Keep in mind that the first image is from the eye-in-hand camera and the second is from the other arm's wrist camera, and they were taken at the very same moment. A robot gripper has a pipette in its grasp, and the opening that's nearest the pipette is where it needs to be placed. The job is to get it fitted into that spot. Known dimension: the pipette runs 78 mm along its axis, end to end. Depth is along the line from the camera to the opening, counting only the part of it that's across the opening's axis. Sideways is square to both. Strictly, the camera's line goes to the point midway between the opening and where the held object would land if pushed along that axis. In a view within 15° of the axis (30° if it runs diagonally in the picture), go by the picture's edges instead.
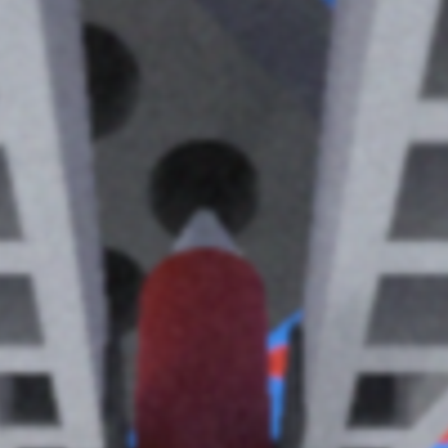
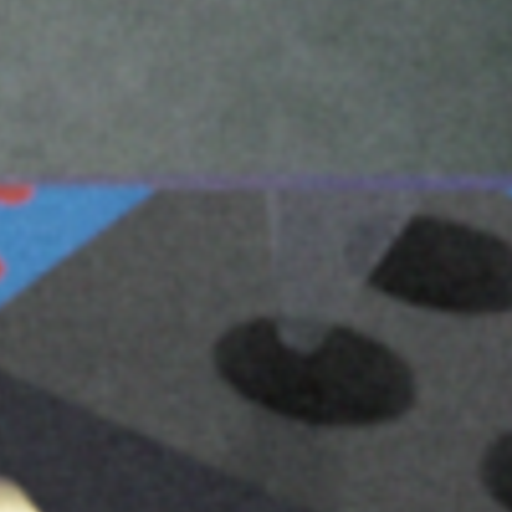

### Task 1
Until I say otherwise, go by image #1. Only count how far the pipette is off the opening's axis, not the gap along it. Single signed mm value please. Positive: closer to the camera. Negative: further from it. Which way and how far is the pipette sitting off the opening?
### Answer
-3.3
